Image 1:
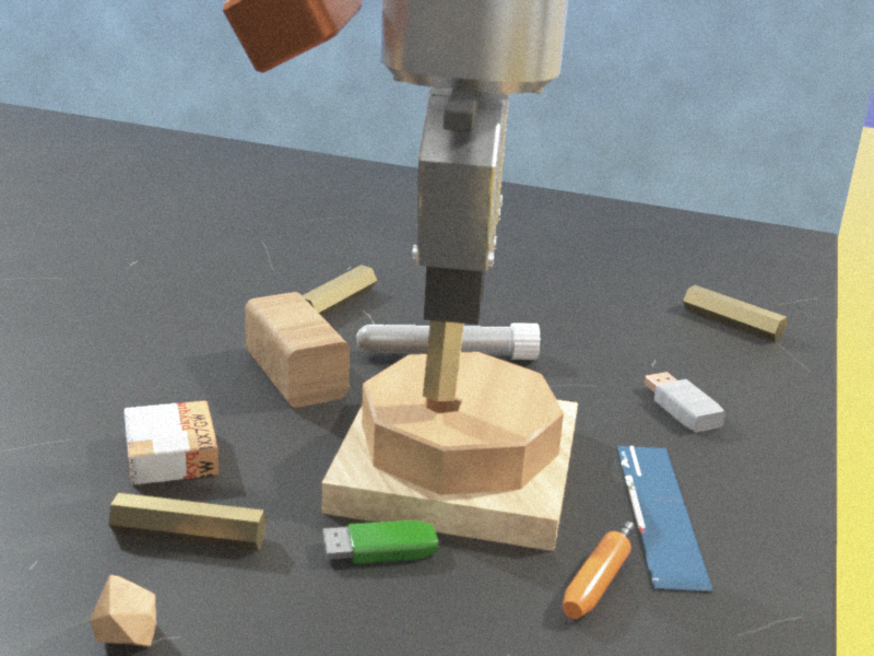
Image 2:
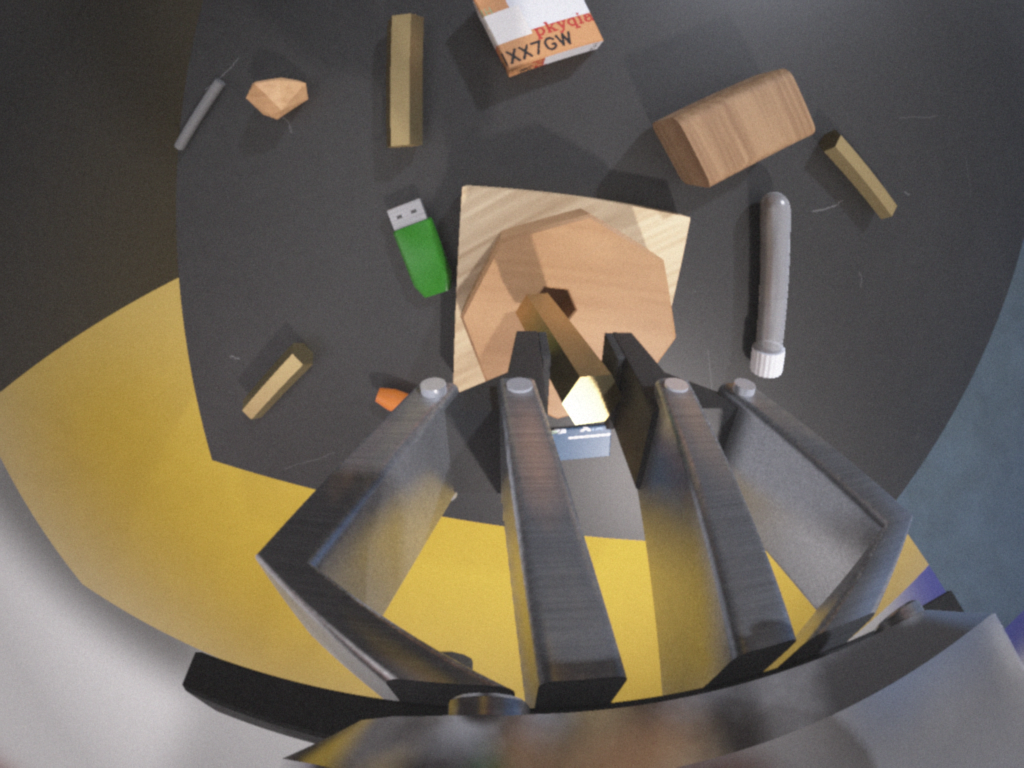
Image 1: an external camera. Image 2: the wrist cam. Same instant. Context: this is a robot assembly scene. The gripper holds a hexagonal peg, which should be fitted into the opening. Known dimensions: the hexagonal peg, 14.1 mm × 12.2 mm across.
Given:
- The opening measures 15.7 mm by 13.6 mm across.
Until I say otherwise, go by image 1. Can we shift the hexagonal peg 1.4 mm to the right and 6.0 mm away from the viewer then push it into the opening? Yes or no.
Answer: No. Swing the hexagonal peg's rear end 2° to the left and 10° toward the viewer, pivoting on its leading end. Roll it 5° clockwise, as seen from its rear end. Then make that move, and guide it straight in.
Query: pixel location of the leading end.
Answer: [439, 395]
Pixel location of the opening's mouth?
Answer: [442, 403]
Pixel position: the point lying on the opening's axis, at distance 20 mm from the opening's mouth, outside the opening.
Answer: [445, 356]
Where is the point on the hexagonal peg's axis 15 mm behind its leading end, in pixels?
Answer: [443, 357]
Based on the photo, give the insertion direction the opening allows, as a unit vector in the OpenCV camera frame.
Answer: [-0.06, 0.90, 0.44]
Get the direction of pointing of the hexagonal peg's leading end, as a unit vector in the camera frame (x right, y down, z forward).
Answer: [-0.10, 0.96, 0.27]
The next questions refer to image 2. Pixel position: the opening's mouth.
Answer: [553, 307]
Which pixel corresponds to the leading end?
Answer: [536, 311]
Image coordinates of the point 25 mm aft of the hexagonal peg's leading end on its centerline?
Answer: [557, 344]
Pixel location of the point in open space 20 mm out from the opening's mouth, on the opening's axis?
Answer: [559, 329]
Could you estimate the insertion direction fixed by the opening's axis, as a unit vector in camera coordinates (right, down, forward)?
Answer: [0.00, -0.50, 0.87]
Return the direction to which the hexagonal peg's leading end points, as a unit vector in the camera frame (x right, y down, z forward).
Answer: [-0.18, -0.51, 0.84]
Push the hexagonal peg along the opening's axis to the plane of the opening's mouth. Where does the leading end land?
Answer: [535, 304]
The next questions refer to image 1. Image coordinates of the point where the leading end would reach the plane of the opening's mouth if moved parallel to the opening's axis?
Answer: [438, 410]
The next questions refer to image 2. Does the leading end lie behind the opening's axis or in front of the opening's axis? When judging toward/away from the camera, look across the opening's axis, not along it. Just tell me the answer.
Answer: in front
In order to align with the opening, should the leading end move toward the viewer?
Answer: no
